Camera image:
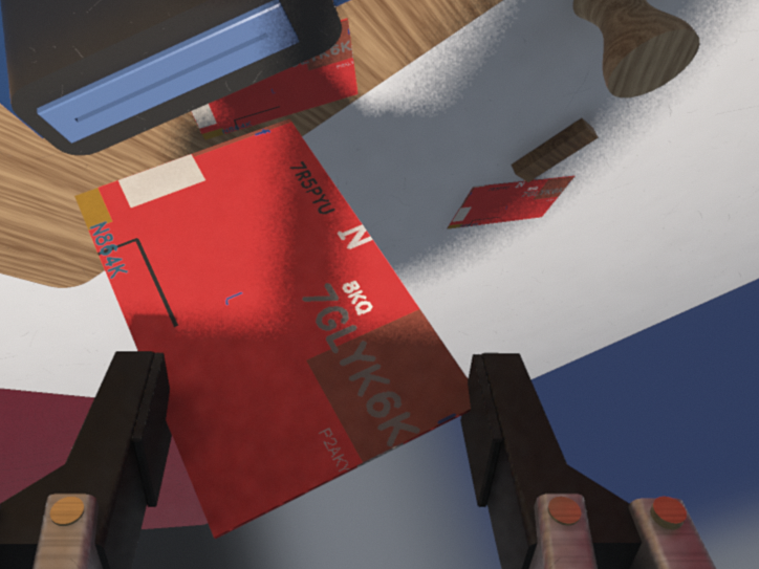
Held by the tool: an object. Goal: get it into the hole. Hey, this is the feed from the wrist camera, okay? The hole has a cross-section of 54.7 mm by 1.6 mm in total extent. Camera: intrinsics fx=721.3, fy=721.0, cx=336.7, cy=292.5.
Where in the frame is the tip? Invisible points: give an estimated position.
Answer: (186, 156)
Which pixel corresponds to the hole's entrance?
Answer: (169, 78)
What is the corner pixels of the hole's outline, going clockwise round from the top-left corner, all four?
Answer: (76, 117), (263, 33), (265, 38), (80, 121)
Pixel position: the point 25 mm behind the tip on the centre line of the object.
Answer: (226, 229)
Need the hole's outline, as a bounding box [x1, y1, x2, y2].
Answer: [76, 33, 265, 121]
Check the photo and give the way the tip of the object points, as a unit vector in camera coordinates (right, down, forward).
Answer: [-0.46, -0.74, 0.50]
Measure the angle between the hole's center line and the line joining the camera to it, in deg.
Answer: 47
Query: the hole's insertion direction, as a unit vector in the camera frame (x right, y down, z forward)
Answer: [-0.27, -0.87, 0.41]
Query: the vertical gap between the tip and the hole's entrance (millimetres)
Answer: 26.1
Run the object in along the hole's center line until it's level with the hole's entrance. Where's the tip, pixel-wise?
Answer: (167, 74)
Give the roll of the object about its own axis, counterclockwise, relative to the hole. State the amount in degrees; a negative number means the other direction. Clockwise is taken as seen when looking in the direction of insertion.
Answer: -19
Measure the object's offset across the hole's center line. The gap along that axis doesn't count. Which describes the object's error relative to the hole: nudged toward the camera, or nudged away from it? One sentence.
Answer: It's nudged toward the camera.
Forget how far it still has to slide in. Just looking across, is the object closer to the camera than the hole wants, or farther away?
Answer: closer
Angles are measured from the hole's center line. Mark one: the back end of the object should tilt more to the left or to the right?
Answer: left
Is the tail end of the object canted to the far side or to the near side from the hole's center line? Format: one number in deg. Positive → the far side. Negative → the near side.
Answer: -8
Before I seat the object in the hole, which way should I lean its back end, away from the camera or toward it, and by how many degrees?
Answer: Away from the camera, by 8 degrees.
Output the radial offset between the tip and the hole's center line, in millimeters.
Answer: 1.5
